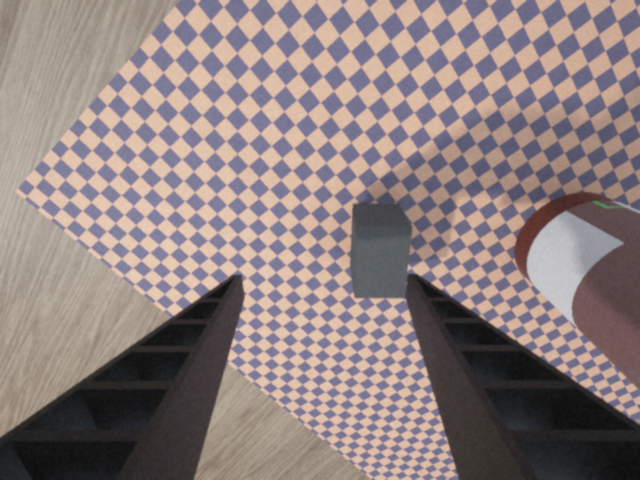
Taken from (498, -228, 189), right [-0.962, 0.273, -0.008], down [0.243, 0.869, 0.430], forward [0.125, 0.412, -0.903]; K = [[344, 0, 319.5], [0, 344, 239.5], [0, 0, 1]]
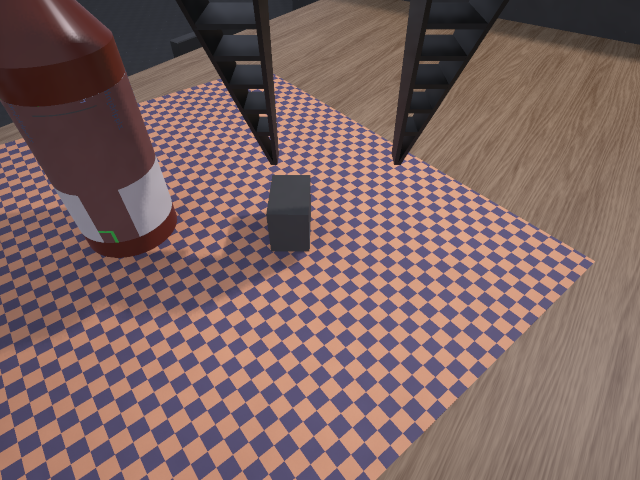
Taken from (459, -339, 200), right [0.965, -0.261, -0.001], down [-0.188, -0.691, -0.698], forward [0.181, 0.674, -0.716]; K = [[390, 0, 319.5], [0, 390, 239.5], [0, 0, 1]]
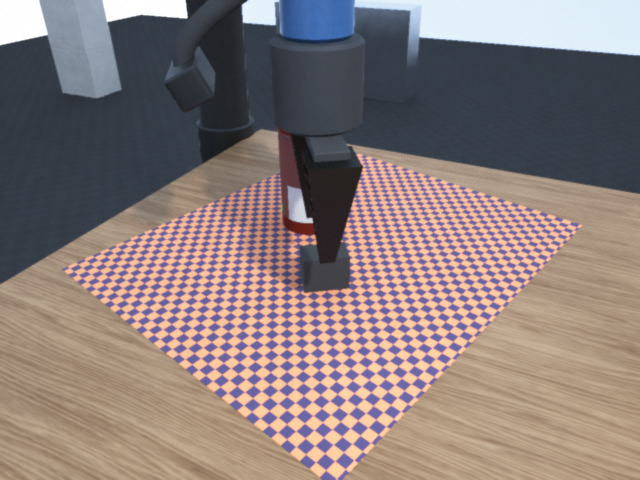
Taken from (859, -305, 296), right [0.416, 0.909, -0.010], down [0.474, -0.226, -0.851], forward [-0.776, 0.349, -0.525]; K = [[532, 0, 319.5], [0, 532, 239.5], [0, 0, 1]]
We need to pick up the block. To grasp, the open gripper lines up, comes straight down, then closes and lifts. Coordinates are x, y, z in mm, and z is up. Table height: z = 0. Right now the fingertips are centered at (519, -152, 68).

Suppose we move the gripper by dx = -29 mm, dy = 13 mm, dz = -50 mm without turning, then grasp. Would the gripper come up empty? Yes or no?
No

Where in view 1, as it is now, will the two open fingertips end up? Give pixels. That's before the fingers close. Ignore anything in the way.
(318, 244) and (441, 243)

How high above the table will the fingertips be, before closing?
18 mm

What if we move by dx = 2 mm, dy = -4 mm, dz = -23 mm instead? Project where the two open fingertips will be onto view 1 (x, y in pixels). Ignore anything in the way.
(245, 253) and (389, 252)

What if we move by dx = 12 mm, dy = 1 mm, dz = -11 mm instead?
(224, 281) and (374, 280)

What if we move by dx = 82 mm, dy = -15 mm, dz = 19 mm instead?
(16, 329) and (194, 329)

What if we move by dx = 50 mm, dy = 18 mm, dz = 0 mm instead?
(155, 343) and (303, 343)

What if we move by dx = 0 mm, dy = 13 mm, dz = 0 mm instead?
(254, 310) and (411, 309)

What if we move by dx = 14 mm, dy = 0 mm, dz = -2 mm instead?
(213, 290) and (372, 290)

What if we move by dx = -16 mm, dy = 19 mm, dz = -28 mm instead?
(297, 279) and (431, 279)

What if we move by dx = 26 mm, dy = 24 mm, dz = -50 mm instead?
(234, 282) and (350, 281)
